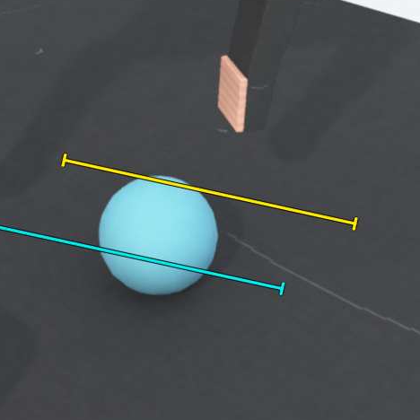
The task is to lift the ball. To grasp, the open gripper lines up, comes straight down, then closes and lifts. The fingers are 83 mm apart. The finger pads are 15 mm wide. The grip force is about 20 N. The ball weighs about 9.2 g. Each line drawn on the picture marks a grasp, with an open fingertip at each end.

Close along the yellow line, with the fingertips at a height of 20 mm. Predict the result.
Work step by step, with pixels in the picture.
Open fingertips: [64, 160] and [355, 223]
Way in: clear.
The fingers overlap it by 6 mm from their tips.
They only catch its edge, so the first finger pushes it aside.
Answer: A finger catches its edge, and pushes it aside.
